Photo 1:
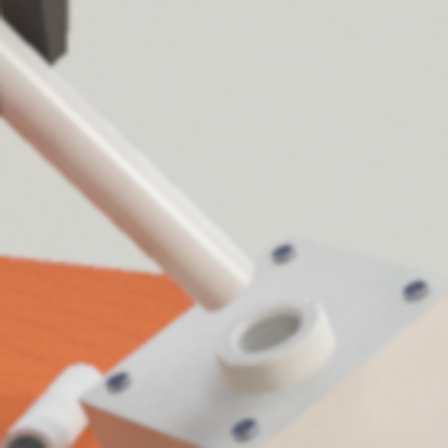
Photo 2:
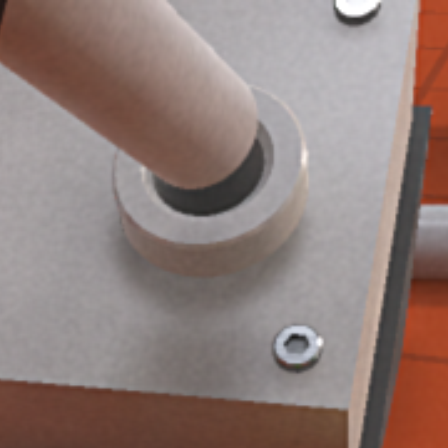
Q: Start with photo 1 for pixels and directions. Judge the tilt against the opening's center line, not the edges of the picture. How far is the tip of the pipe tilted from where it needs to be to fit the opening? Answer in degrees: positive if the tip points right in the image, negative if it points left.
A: +21°
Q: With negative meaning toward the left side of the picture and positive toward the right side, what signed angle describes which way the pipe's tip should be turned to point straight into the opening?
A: -21°
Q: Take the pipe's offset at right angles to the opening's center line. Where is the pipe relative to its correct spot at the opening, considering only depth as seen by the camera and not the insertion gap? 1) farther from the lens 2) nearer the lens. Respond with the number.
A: 2
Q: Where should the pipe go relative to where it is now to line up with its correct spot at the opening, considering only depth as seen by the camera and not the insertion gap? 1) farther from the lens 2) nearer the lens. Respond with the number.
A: 1
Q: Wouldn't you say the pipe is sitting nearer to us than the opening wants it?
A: Yes
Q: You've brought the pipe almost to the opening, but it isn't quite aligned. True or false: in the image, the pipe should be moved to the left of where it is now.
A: False
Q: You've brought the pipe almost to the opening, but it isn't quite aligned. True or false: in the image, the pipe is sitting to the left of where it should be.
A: True
